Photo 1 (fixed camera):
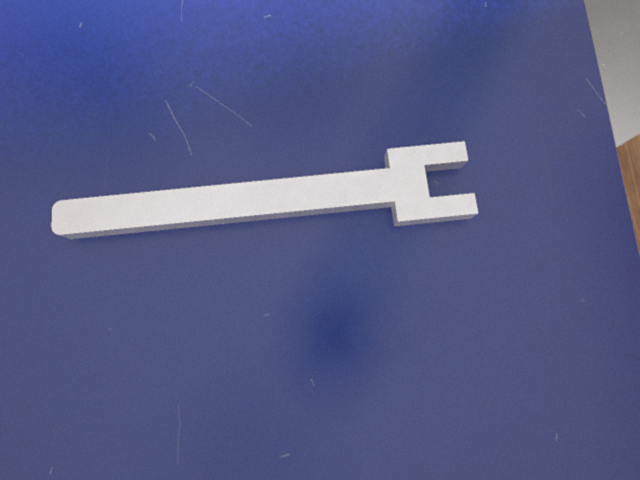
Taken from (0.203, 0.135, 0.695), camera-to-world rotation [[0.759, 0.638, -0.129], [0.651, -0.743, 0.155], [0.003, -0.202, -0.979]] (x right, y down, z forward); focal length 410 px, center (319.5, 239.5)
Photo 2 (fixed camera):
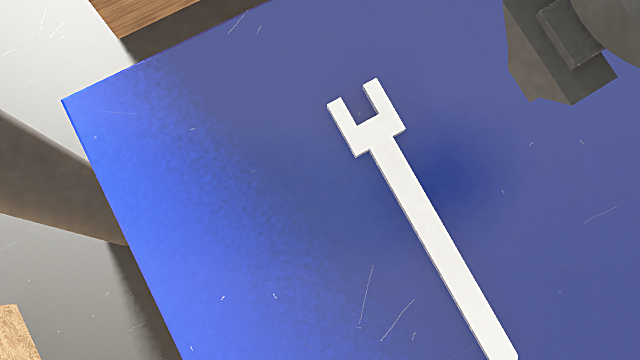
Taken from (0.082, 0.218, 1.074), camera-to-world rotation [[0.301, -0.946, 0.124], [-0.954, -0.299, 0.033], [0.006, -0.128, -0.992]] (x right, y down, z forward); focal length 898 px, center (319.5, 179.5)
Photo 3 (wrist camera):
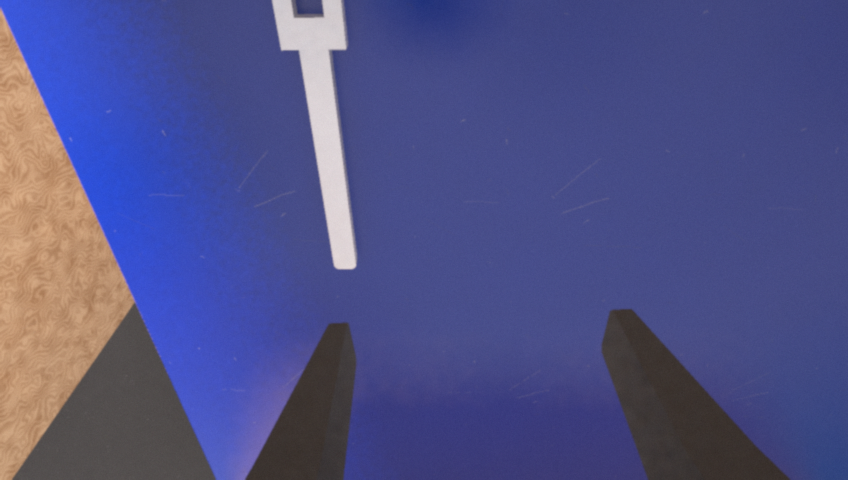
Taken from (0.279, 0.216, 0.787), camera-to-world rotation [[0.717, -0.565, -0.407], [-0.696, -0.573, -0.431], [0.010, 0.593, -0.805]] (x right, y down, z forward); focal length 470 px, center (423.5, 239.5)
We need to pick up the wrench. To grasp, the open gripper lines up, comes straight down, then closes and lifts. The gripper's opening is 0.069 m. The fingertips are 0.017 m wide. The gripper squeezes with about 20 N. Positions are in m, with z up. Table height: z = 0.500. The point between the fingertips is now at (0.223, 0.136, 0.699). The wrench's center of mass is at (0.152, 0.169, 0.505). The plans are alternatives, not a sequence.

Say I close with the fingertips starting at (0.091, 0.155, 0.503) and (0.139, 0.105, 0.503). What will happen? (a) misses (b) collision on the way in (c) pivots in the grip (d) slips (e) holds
e

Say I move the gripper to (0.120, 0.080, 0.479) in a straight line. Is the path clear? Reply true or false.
false

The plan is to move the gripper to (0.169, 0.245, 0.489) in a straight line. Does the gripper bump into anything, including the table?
Yes

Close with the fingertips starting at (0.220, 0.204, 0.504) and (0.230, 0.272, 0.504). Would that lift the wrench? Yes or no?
No

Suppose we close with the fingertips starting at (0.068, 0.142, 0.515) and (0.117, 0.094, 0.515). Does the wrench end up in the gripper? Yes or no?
No

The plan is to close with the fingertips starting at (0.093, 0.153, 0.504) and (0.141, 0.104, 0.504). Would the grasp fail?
No.

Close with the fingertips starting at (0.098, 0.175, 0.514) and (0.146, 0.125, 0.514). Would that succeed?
No.

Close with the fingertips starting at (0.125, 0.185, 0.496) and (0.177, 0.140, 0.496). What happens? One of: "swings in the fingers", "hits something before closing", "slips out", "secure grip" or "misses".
hits something before closing

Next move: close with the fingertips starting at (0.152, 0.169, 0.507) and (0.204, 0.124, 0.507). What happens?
A finger hits the wrench on the way in.

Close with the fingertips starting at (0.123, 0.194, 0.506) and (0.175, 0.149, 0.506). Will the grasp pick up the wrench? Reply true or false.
true

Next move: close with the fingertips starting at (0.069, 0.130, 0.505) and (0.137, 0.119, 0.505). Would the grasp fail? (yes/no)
no

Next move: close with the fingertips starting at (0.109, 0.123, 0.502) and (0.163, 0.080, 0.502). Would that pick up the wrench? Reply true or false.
false

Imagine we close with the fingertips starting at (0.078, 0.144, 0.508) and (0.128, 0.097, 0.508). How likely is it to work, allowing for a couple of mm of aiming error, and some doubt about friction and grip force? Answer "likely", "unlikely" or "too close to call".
too close to call
